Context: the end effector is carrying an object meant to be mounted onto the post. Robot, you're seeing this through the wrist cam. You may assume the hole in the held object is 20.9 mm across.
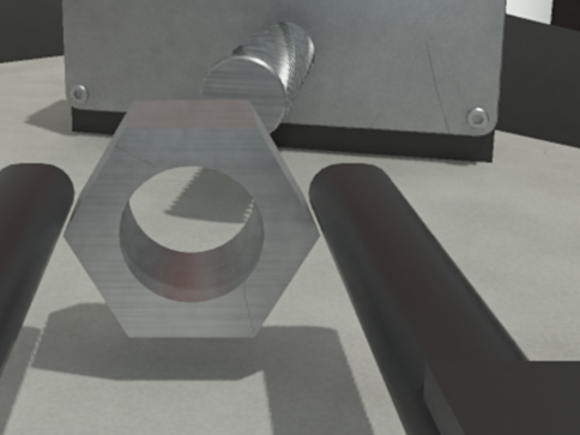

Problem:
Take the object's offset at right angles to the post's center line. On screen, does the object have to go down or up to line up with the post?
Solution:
Up
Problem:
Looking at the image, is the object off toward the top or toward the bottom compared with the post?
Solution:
It's off toward the bottom of the image.
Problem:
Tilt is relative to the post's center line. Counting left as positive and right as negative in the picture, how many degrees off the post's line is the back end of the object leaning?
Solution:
-15°
